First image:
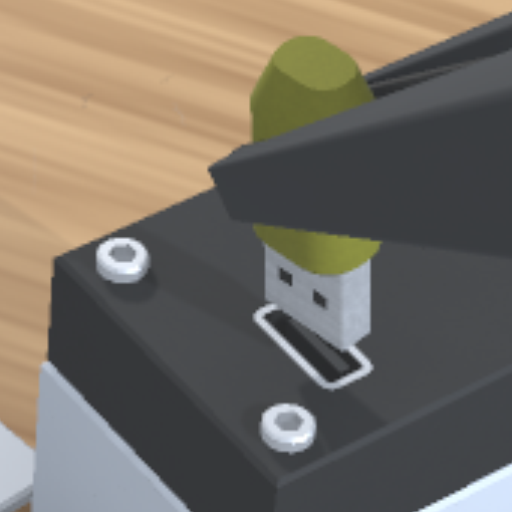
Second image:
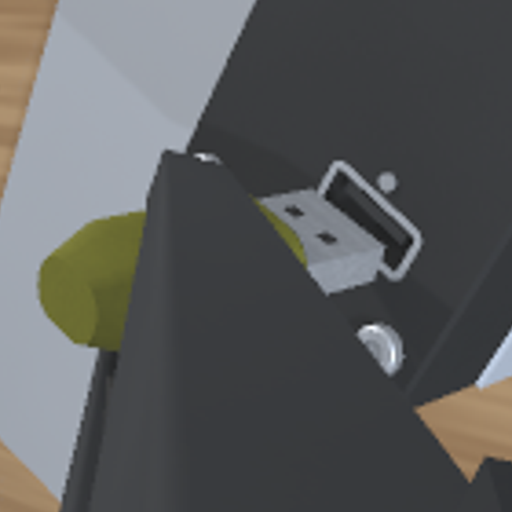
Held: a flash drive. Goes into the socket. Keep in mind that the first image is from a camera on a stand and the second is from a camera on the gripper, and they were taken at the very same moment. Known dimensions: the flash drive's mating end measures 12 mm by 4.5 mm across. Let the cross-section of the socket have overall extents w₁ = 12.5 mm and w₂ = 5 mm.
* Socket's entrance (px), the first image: (312, 341)
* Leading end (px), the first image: (317, 315)
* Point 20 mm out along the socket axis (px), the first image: (329, 208)
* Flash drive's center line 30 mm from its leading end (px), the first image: (315, 108)
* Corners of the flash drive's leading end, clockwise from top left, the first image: (264, 299), (293, 279), (372, 332), (343, 353)
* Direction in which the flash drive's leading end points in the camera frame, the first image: [0.01, 0.76, 0.65]
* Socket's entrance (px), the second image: (367, 219)
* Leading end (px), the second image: (342, 234)
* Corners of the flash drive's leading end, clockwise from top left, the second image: (311, 187), (387, 246), (374, 282), (300, 222)
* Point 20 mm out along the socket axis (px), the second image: (244, 247)
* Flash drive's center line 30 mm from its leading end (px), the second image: (120, 287)
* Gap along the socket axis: 4.9 mm
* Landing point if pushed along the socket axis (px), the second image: (370, 227)
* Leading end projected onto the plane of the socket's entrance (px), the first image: (313, 347)
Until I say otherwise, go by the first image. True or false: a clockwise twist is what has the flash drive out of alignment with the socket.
False
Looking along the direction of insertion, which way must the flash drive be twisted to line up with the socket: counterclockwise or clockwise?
clockwise
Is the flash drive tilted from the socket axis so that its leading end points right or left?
Right
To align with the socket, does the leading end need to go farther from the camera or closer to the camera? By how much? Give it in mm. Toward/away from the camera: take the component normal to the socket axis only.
Farther, 0.9 mm
